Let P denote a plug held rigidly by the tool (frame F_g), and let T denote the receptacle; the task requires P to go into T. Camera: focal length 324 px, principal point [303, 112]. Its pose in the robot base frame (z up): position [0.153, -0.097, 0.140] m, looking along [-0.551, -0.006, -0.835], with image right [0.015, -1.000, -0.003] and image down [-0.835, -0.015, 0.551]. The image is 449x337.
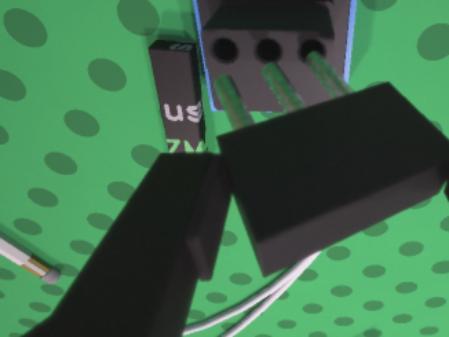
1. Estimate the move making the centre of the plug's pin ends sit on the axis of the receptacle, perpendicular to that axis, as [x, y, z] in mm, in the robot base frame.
[0.9, 1.4, 0.0]

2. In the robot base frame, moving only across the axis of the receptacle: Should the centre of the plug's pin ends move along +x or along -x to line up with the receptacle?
+x

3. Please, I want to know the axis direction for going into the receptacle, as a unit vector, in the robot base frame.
[0.00, 0.00, -1.00]

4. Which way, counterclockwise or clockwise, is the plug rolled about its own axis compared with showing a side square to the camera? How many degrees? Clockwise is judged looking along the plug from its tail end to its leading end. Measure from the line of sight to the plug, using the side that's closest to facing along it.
24 deg clockwise

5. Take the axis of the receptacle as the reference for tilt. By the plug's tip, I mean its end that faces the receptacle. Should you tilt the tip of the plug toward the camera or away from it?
away

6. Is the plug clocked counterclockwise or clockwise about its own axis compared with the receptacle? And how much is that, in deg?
2 deg counterclockwise

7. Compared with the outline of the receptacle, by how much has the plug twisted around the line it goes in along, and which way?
Anticlockwise, 2°.

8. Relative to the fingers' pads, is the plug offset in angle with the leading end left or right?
left

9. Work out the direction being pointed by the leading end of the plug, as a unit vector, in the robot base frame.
[0.18, 0.44, -0.88]

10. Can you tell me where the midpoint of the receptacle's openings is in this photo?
[268, 51]

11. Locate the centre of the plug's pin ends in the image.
[270, 70]

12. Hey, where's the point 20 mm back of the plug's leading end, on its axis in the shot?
[305, 122]

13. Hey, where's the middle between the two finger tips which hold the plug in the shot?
[338, 171]

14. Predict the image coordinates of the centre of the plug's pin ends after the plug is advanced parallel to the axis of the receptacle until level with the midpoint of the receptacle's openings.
[273, 54]
